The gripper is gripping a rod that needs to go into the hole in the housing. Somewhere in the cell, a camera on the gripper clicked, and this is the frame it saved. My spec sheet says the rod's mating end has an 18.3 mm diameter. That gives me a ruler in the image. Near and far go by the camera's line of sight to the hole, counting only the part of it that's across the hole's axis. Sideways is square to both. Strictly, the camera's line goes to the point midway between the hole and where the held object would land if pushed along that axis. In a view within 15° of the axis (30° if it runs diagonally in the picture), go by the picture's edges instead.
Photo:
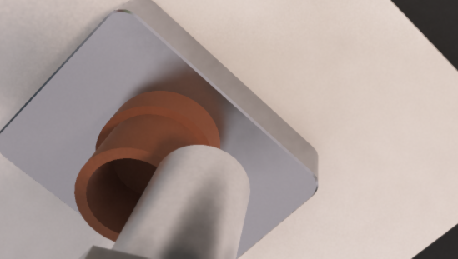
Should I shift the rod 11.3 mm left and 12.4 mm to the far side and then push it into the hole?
Yes. It's already straight, so go ahead.
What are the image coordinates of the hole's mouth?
(132, 198)
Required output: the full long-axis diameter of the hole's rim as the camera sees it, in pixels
93 px
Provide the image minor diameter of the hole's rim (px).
76 px
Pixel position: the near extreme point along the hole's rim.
(148, 162)
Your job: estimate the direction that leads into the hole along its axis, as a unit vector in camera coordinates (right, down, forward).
[0.00, -0.32, 0.95]
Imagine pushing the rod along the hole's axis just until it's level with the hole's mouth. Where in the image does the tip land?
(207, 172)
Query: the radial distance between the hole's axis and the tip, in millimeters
16.8 mm
